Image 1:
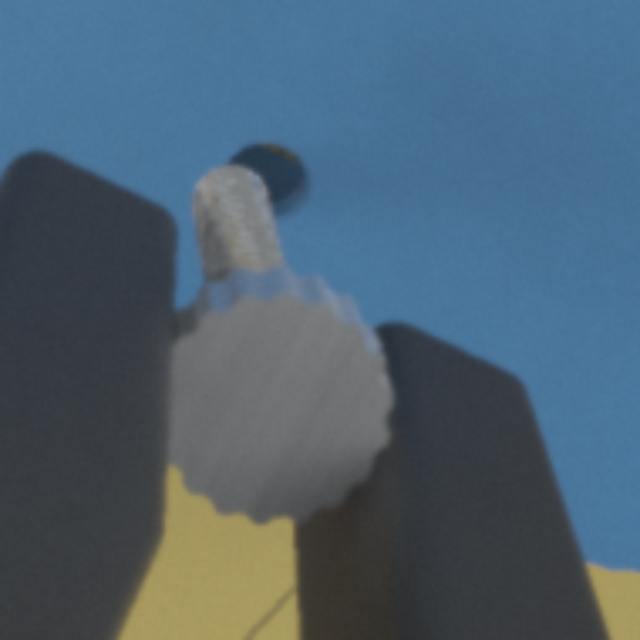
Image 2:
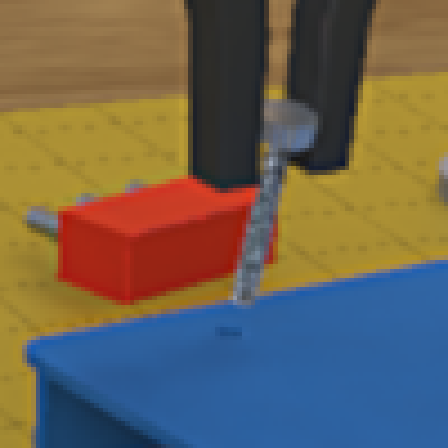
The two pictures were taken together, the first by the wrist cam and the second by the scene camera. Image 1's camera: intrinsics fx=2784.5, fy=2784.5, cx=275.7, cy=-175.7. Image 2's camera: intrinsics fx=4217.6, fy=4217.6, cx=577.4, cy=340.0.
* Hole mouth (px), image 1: [263, 184]
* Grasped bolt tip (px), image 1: [229, 200]
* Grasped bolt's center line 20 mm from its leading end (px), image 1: [253, 312]
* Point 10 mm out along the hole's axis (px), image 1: [262, 272]
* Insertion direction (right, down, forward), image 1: [0.00, -0.32, 0.95]
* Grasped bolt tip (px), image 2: [243, 300]
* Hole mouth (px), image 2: [229, 331]
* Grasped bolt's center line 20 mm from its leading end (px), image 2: [269, 189]
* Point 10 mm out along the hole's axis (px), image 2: [232, 270]
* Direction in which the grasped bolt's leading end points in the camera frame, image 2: [-0.24, 0.85, 0.46]
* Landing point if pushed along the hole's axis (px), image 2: [242, 329]
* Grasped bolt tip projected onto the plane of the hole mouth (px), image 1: [231, 160]
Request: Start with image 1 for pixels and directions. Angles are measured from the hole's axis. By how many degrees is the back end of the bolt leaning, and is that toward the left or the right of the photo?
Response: 4°, toward the right.
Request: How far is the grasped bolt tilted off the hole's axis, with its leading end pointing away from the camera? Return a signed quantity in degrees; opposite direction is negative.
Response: 12
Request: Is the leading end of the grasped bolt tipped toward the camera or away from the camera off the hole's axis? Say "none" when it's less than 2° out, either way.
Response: Away
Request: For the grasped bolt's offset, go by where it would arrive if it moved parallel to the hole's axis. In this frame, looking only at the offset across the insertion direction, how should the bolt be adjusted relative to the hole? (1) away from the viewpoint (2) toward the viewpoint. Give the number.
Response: 1
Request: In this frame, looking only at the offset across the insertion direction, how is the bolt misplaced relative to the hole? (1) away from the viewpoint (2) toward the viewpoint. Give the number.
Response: 2
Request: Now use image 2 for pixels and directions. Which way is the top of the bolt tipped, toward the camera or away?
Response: toward
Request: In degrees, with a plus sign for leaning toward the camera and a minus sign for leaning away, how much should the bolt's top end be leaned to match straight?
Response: -9°
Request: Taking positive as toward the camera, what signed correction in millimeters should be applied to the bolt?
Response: +1.0 mm
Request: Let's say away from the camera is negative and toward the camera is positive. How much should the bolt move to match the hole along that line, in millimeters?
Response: +1.0 mm
